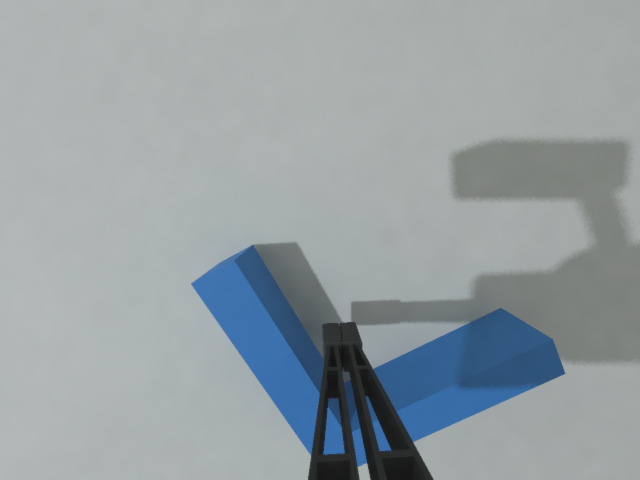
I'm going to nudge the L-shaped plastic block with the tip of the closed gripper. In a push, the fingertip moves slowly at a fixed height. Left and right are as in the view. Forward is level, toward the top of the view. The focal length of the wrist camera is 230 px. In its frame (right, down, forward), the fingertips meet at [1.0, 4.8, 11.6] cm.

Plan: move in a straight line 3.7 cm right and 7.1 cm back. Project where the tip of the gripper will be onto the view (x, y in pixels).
[402, 447]

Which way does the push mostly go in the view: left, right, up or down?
down

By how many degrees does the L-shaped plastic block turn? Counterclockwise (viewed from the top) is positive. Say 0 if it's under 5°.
0
